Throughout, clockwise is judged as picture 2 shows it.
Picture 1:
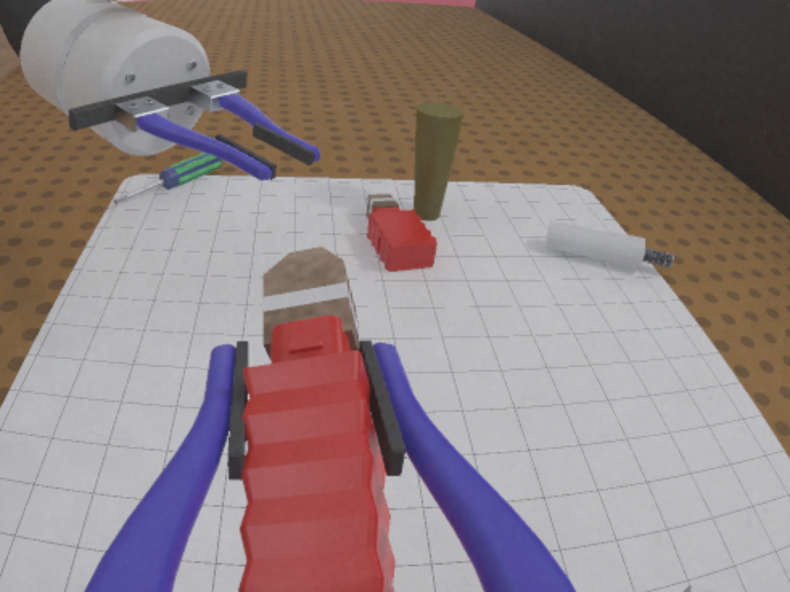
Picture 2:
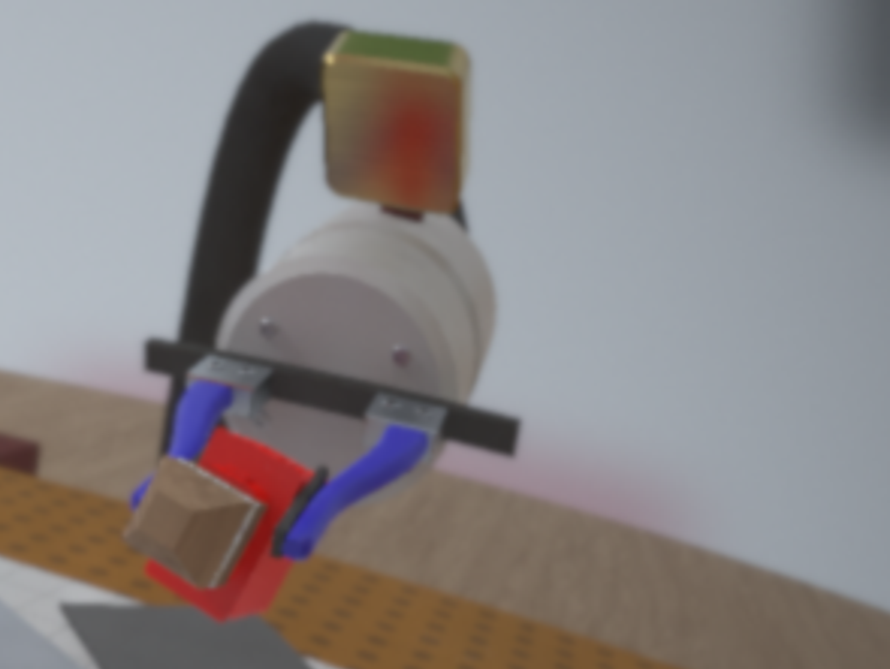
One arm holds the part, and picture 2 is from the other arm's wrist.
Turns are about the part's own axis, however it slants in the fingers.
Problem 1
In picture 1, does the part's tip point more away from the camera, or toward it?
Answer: away
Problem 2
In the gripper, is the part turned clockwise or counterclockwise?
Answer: clockwise
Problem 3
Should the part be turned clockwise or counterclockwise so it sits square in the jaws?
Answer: counterclockwise
